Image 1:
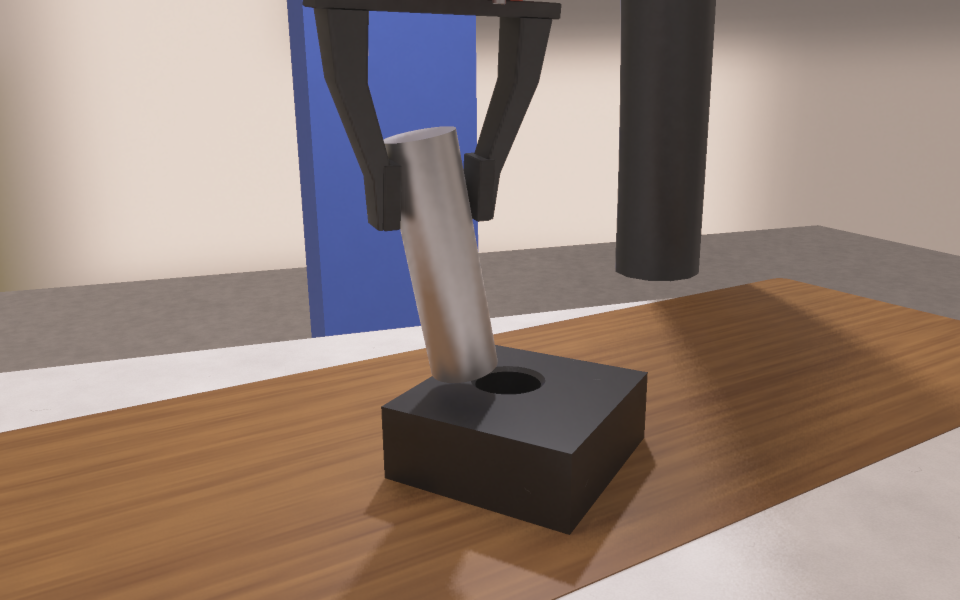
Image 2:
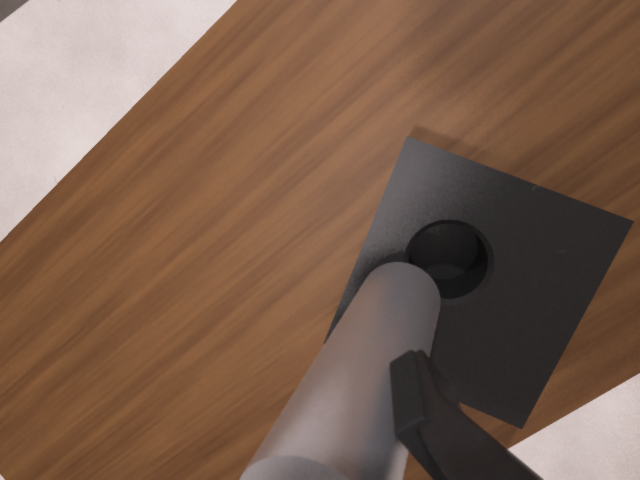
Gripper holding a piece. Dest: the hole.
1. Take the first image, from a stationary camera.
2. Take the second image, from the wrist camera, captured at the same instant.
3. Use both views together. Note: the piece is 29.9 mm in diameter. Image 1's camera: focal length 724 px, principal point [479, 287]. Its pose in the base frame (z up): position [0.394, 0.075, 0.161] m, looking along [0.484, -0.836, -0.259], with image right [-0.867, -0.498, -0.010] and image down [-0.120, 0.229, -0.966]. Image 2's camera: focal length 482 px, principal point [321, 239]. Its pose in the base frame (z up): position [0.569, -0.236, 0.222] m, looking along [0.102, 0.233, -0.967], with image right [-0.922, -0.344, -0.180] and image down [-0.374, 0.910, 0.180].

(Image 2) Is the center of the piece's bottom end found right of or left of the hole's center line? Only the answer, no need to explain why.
left
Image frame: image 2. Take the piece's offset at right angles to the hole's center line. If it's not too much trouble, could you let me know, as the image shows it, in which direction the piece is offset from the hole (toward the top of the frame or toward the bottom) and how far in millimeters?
Toward the bottom of the frame, 12.5 mm
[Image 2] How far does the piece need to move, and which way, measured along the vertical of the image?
12.5 mm toward the top
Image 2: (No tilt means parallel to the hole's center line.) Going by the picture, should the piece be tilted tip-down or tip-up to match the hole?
tip-down
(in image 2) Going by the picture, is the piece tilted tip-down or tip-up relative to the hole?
tip-up
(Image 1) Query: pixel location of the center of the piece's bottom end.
[464, 366]
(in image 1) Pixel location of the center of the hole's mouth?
[507, 379]
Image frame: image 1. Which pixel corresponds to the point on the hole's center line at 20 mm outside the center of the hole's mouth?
[507, 338]
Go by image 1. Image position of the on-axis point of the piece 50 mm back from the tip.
[443, 260]
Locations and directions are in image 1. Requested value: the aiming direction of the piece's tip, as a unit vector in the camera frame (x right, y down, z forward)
[0.17, 0.92, 0.35]
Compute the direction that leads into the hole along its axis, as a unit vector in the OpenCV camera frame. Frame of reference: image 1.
[0.01, 0.97, 0.26]
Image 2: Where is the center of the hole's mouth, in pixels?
[448, 263]
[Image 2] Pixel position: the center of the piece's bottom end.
[400, 299]
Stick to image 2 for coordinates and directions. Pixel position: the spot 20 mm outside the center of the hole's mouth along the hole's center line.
[452, 276]
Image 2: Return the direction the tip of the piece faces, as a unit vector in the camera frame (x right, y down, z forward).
[0.31, -0.29, 0.90]
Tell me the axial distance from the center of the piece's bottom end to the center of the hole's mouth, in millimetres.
10.3 mm
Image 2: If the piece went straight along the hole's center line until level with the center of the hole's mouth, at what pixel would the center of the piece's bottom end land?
[400, 291]
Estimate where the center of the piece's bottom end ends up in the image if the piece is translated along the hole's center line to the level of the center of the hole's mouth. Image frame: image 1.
[464, 388]
